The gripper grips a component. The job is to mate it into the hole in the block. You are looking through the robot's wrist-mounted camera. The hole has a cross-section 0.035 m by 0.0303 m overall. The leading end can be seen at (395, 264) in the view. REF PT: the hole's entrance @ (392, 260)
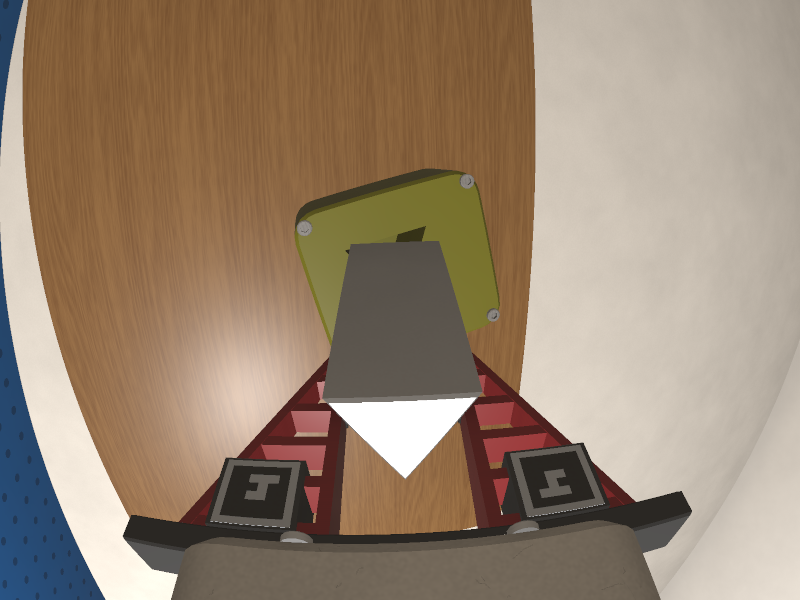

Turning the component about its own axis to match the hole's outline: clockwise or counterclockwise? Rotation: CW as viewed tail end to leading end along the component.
Counterclockwise

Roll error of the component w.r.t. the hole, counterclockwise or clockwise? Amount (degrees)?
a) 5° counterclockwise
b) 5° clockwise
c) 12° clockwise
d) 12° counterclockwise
c

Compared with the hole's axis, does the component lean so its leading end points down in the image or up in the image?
Up

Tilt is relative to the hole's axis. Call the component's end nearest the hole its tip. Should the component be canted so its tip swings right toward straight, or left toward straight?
Left

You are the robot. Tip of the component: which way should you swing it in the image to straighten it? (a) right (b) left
b
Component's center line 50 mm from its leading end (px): (399, 334)
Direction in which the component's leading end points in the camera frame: [-0.03, -0.49, 0.87]
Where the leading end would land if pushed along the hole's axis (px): (392, 260)
